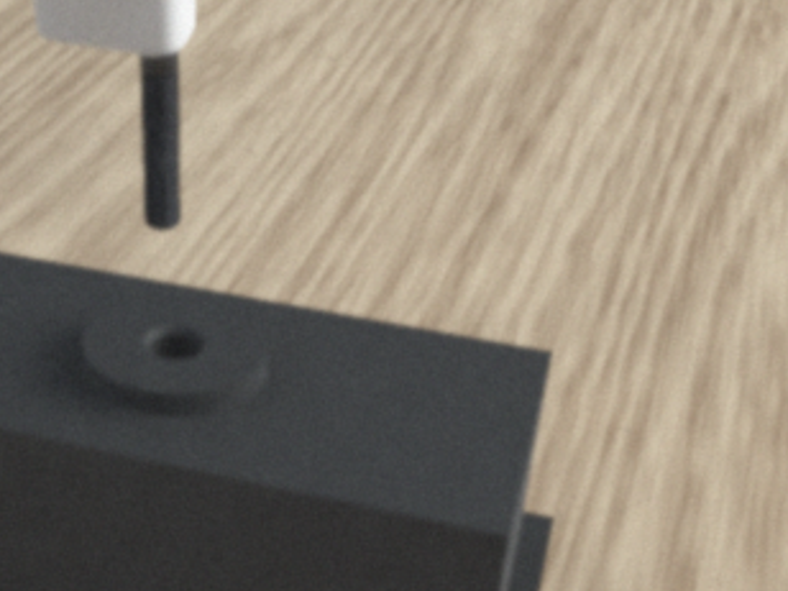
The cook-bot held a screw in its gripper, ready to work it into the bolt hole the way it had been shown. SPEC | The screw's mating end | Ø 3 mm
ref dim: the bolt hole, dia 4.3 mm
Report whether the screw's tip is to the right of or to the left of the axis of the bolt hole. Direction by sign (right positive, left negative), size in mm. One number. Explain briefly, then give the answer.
Lower end at [162, 221], bolt hole at [174, 342]
Gap along the axis ≈ 11.1 mm
Pushed straight in, it lands at [159, 339]
Its miss has a component of 15.4 px left
Scale that way ≈ 12.07 px/mm
Offset = 15.4 / 12.07 = 1.3 mm
Final answer: -1.3

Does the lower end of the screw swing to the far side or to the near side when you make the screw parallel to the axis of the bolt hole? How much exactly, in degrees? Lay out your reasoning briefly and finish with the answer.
If it were straight, the screw would be seen about 63° from end-on
It's seen about 55° from end-on
Its rear end leans 63 - 55 = 8° to the near side, so its lower end points to the far side
Final answer: 8° to the near side

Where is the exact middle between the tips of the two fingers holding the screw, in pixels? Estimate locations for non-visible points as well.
[138, 3]

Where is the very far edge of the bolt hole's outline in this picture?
[175, 329]

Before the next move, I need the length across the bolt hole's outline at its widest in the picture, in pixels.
52

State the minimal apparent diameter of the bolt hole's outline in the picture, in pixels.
27

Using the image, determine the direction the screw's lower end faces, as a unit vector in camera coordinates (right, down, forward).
[0.03, 0.76, 0.65]

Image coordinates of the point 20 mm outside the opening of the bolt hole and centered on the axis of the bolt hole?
[182, 118]

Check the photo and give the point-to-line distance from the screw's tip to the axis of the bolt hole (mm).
1.3
